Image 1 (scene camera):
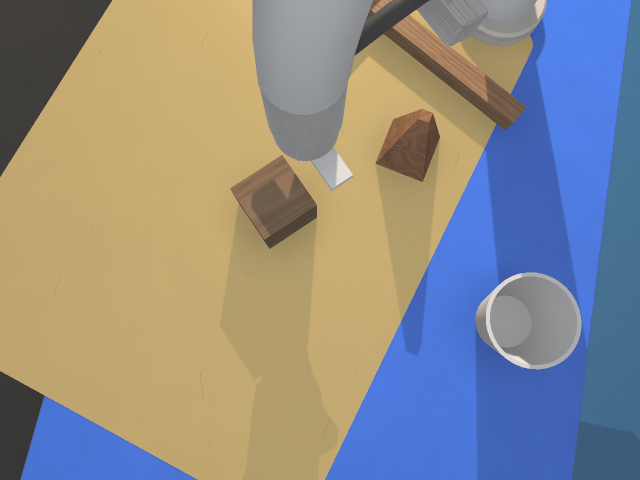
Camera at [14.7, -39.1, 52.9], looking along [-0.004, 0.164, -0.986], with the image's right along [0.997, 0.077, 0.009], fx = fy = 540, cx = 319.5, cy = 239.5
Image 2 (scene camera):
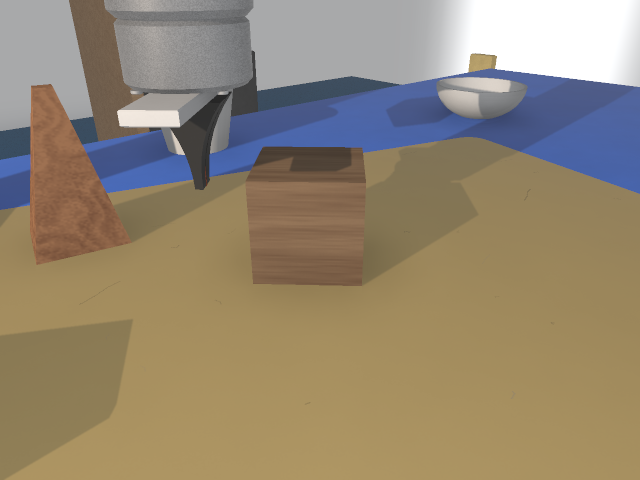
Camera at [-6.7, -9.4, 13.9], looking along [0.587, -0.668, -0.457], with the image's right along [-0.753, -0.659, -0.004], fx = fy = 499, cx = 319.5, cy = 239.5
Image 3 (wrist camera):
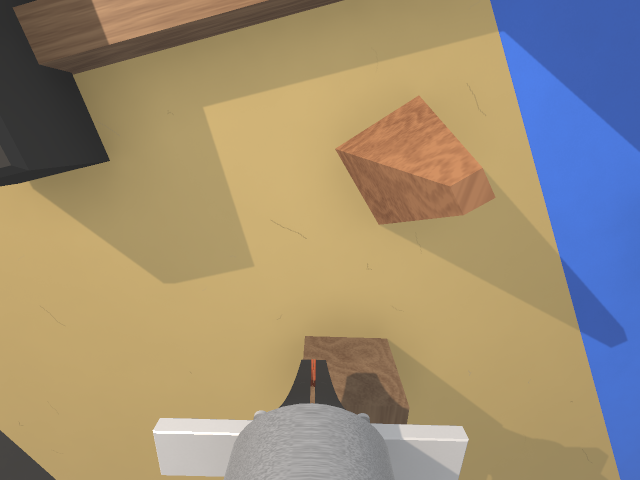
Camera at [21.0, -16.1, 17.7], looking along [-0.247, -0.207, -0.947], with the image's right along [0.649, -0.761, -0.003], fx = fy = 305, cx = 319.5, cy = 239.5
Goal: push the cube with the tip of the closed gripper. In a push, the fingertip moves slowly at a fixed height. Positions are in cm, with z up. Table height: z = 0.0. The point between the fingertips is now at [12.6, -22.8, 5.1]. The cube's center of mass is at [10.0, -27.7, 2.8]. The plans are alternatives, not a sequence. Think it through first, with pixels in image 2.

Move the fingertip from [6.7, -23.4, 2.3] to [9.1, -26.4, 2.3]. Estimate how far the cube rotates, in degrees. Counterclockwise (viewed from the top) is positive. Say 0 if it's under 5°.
Center of mass: [309, 212]
Path: [301, 273] to [307, 234]
The line of the push goes through the center of mass.
That leaves almost no lever to turn it.
Answer: 0

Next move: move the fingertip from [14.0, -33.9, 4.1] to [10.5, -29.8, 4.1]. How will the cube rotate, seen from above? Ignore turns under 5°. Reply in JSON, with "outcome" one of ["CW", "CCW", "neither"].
Center of mass: [309, 212]
Path: [328, 149] to [328, 177]
Looking along the push, its line passes 1.0 cm left of the center of mass.
Pushing on the left turns it clockwise.
Answer: {"outcome": "CW"}

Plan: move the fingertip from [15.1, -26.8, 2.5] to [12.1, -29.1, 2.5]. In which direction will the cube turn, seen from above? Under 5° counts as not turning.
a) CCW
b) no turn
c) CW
Center of mass: [309, 212]
Path: [236, 198] to [300, 199]
Looking along the push, its line passes 2.5 cm left of the center of mass.
Pushing on the left turns it clockwise.
Answer: c
